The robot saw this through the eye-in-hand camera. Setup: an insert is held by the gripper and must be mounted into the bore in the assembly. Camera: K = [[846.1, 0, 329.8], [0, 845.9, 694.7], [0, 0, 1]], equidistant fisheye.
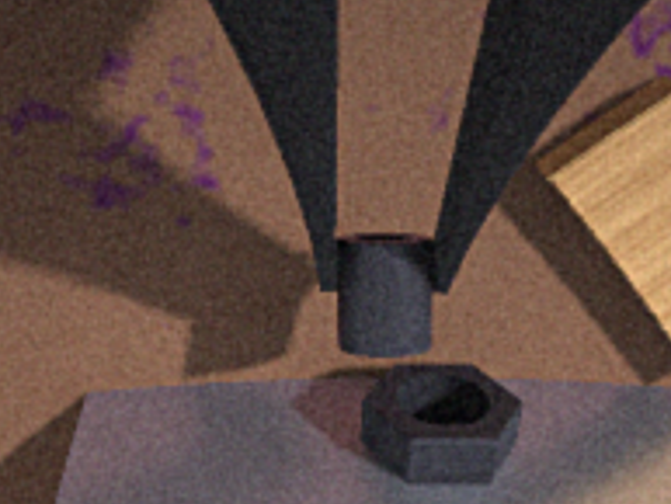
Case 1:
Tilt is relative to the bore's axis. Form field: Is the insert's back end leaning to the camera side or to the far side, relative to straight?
The back end leans 16° to the far side.
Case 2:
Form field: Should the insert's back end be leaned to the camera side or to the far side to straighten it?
The back end should be leaned 16° to the camera side.
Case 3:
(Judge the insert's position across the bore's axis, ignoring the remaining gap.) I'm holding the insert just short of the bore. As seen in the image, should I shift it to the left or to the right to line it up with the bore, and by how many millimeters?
To the right, 10 mm
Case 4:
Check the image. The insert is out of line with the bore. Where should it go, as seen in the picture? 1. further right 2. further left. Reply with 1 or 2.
1
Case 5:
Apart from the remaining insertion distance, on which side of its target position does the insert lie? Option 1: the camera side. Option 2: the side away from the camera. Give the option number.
1
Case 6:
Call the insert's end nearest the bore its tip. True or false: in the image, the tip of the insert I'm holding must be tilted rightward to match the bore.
False
